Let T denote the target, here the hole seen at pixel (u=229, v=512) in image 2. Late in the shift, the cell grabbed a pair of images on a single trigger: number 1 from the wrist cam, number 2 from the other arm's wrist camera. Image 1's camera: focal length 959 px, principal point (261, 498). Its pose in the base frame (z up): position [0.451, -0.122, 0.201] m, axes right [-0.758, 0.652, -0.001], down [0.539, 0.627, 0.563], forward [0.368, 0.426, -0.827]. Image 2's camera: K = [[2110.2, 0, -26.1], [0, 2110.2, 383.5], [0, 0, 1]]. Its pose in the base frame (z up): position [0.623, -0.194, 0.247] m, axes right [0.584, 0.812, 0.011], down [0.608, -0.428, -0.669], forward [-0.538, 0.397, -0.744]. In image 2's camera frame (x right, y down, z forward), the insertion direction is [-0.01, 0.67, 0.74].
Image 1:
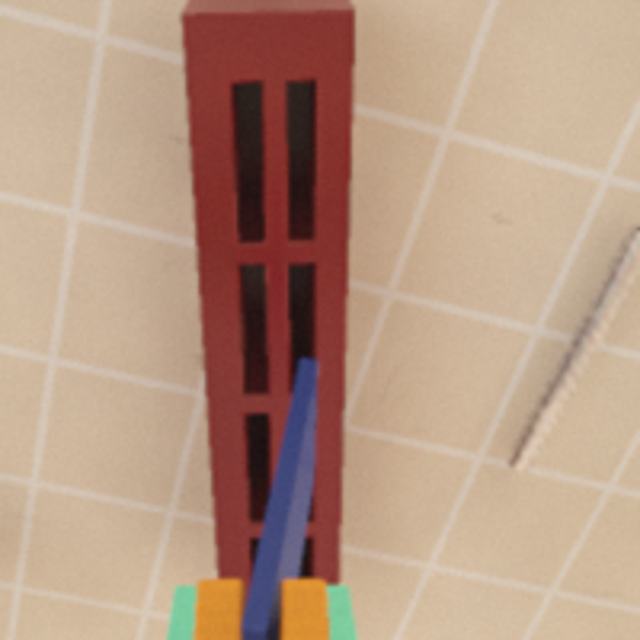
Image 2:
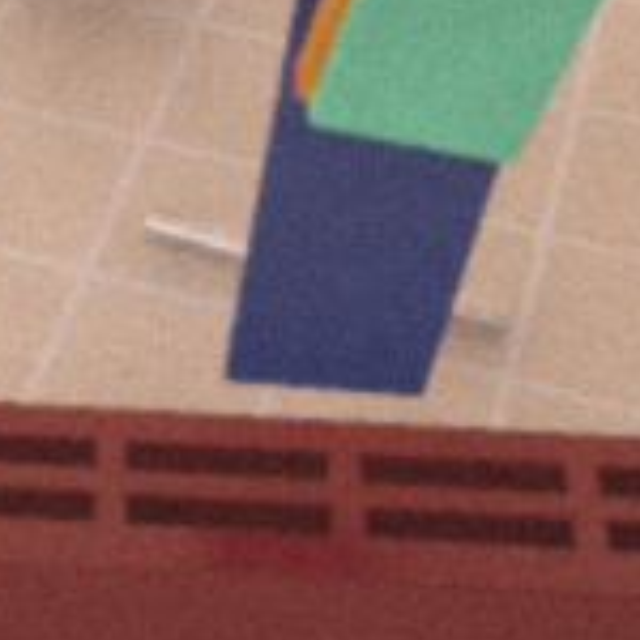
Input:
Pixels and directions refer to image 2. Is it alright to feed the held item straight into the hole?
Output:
Not yet. Swing the held item's rear end 7.4° away from the camera, pivoting on its tip. Move the held item 8.7 mm left and 11.3 mm toward the camera. Then push it straight in.
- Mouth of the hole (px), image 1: (254, 333)
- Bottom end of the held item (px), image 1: (307, 420)
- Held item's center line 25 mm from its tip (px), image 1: (293, 497)
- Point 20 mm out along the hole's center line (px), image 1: (253, 381)
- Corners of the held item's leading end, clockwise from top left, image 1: (300, 358), (318, 359), (313, 478), (297, 477)
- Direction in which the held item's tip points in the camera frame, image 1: [0.13, -0.57, 0.81]
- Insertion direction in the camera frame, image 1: [0.00, -0.56, 0.83]
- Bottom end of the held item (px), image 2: (322, 380)
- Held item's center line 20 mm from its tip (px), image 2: (347, 287)
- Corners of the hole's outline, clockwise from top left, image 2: (125, 492), (333, 503), (335, 533), (125, 522)
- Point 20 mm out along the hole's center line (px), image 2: (246, 413)
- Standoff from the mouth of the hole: 16.1 mm
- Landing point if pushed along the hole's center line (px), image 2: (306, 460)
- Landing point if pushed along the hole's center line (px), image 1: (304, 380)
